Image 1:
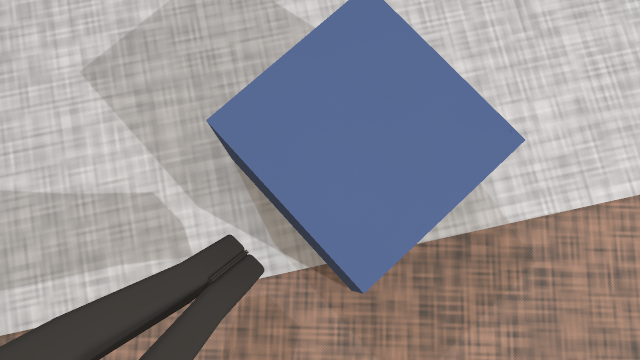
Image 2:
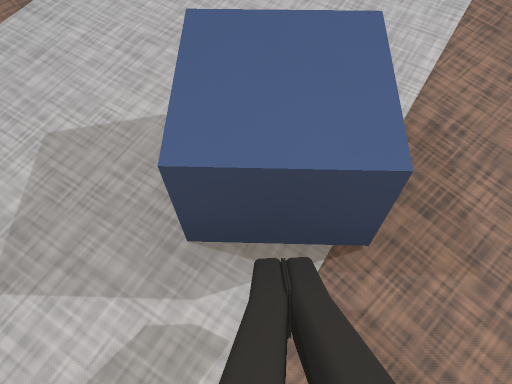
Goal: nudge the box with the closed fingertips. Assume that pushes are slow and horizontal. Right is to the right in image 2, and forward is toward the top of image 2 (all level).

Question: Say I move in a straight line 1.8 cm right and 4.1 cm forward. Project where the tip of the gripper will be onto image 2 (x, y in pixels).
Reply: [322, 183]

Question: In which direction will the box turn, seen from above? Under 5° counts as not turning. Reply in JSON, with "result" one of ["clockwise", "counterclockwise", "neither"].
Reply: {"result": "counterclockwise"}
